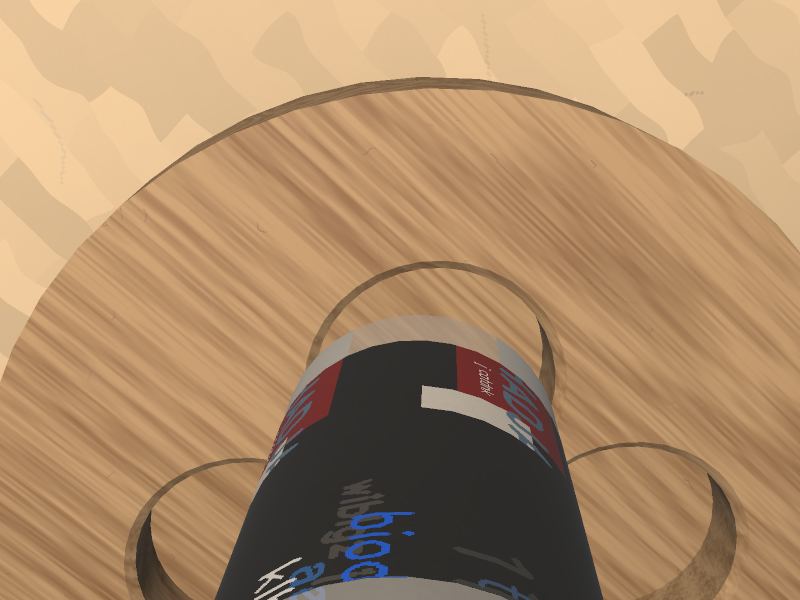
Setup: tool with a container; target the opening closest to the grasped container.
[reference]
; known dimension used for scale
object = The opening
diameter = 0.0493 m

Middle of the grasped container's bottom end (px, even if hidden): (419, 439)
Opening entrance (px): (436, 388)
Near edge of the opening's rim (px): (418, 272)
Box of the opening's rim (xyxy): [314, 271, 556, 496]
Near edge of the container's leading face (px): (401, 323)
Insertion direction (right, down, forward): [-0.03, -0.30, 0.95]
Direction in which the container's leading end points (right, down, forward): [0.04, -0.30, 0.95]
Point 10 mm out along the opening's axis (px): (439, 408)
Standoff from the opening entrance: 29 mm
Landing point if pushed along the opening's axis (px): (412, 377)
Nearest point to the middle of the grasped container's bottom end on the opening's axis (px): (447, 451)

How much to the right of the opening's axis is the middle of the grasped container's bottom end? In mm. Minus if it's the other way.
-4

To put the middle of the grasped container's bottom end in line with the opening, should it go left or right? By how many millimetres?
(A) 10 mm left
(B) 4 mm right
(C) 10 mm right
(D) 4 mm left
B

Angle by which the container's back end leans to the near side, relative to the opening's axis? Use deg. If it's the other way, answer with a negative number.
0.8

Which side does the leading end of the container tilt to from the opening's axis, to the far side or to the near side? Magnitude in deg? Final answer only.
Far side, 0.8°

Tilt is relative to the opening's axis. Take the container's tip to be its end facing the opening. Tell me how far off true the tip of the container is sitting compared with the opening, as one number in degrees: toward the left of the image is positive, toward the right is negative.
-4.3°

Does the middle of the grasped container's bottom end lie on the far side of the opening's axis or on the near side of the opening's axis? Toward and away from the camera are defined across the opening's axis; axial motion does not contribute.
Near side

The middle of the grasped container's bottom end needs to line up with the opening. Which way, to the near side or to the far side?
Far side
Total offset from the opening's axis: 5 mm
